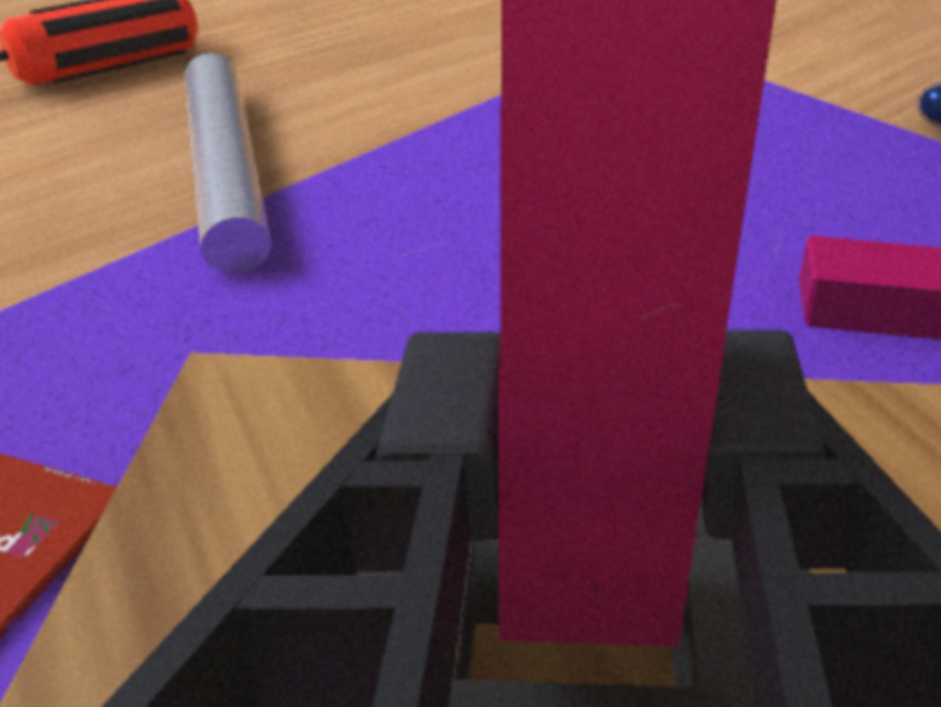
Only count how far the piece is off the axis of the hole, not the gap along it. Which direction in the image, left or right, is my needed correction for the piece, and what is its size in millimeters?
Left, 1.0 mm
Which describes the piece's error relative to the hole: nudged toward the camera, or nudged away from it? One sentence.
It's nudged toward the camera.
